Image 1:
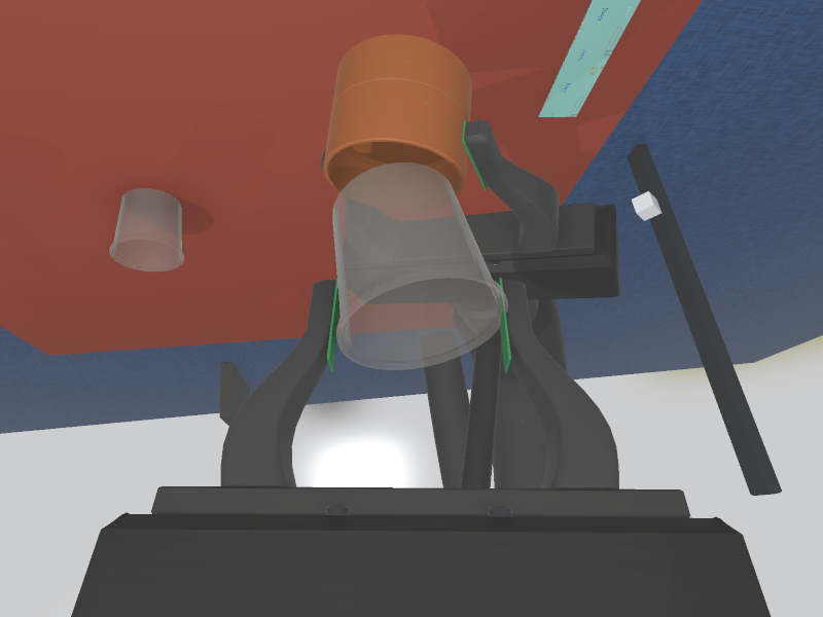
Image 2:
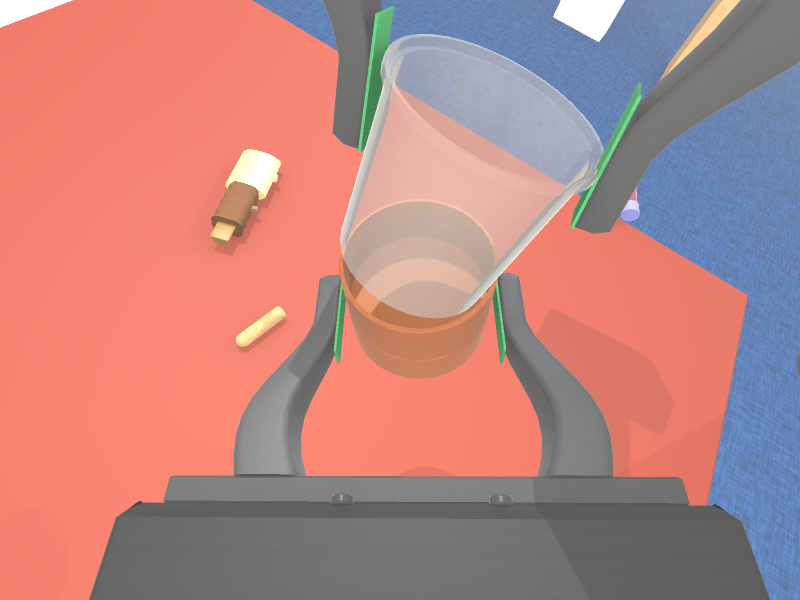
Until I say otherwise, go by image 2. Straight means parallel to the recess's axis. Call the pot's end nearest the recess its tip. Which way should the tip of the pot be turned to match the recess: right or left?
Right
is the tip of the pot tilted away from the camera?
no
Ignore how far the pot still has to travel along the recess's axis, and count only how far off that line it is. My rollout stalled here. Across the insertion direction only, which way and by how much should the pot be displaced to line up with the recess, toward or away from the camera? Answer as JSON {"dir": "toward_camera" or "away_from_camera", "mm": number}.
{"dir": "away_from_camera", "mm": 4.4}
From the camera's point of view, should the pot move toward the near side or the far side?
Toward the far side.
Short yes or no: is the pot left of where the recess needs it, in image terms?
Yes
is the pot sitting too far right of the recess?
no
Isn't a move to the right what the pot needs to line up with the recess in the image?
Yes
